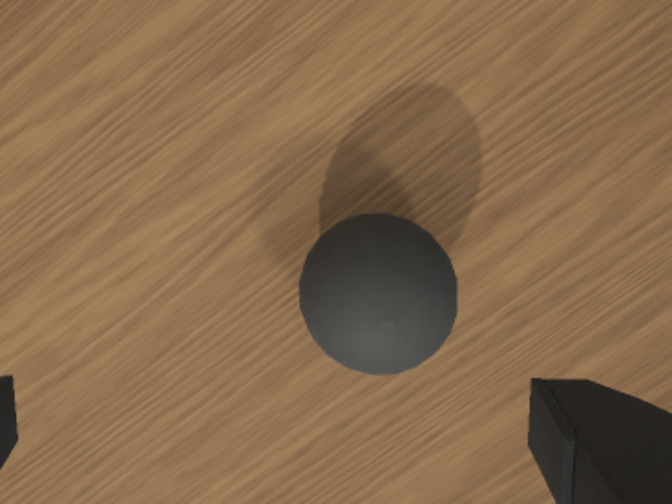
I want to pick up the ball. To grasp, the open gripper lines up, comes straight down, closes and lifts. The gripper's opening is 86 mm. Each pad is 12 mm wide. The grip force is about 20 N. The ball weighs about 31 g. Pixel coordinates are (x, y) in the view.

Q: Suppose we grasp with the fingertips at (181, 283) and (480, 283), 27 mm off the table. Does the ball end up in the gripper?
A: Yes
